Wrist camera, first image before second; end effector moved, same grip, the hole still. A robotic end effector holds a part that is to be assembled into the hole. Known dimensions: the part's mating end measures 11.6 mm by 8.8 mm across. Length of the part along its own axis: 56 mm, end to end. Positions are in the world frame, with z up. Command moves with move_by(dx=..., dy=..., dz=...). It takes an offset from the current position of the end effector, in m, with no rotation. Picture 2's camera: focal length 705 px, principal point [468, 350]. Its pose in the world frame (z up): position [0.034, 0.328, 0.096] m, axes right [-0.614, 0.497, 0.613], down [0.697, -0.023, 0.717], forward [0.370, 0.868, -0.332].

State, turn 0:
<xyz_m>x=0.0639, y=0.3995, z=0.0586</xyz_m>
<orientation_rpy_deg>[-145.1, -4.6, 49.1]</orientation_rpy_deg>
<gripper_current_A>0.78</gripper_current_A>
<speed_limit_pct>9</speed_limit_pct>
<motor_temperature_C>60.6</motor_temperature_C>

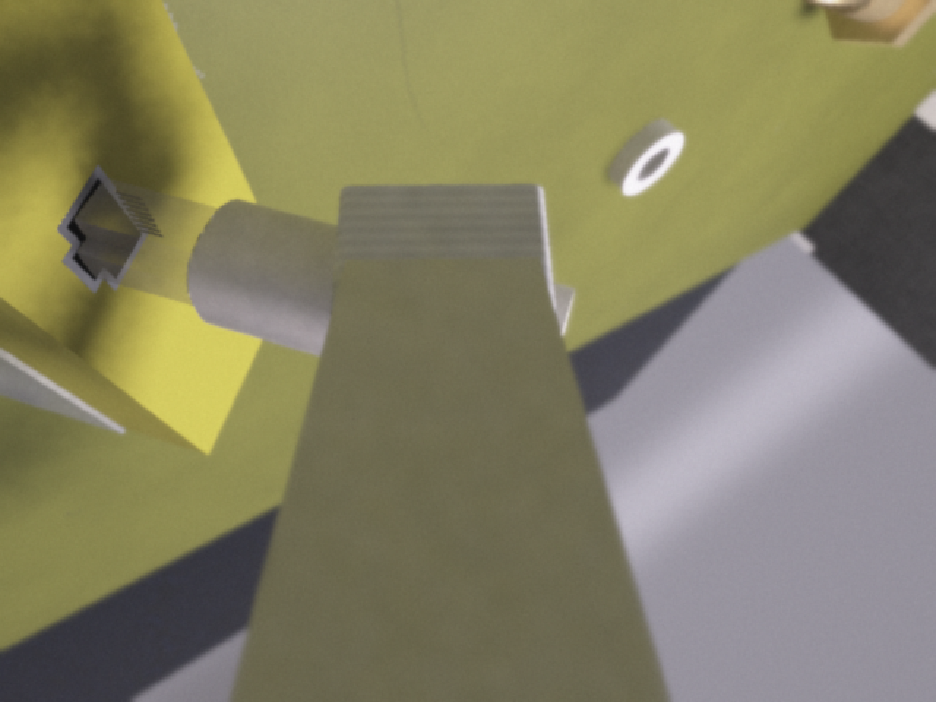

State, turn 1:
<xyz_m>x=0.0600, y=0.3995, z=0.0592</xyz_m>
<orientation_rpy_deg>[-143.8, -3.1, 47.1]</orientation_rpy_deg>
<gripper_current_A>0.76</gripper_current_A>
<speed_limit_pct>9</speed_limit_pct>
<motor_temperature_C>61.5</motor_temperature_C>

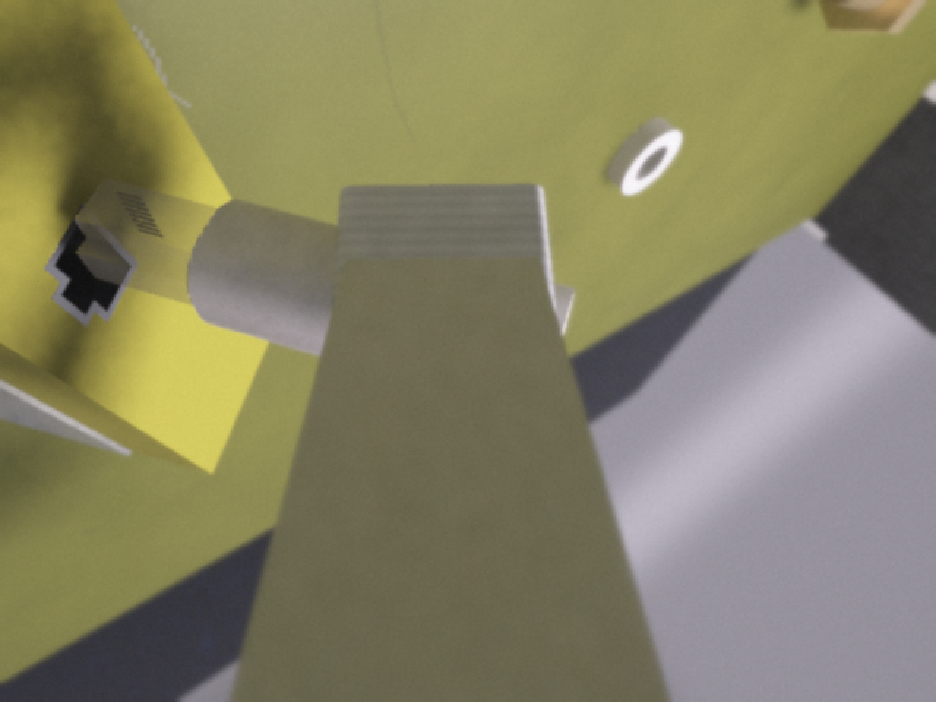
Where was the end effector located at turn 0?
x=0.0639, y=0.3995, z=0.0586

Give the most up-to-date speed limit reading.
9%

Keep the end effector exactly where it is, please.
move_by(dx=0.0000, dy=0.0000, dz=0.0000)
